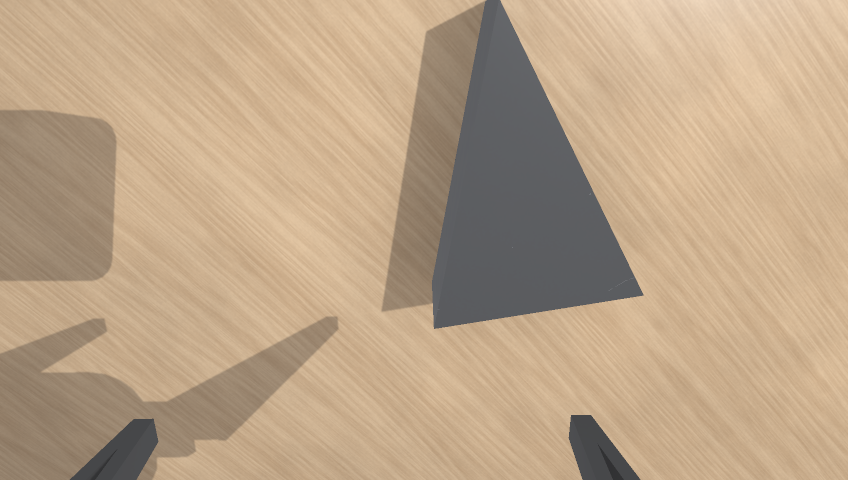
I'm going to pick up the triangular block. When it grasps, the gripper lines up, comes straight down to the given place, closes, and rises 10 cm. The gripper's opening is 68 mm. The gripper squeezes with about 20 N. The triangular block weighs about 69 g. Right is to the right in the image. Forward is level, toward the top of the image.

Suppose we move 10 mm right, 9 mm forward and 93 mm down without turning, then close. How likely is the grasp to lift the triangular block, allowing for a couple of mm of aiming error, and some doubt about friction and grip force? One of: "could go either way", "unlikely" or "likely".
unlikely

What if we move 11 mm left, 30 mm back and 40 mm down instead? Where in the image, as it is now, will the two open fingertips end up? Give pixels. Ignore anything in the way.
(199, 423) and (476, 420)

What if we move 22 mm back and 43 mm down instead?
(243, 388) and (520, 385)

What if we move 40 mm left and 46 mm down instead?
(69, 301) and (356, 299)

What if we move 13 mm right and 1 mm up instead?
(235, 434) and (654, 430)
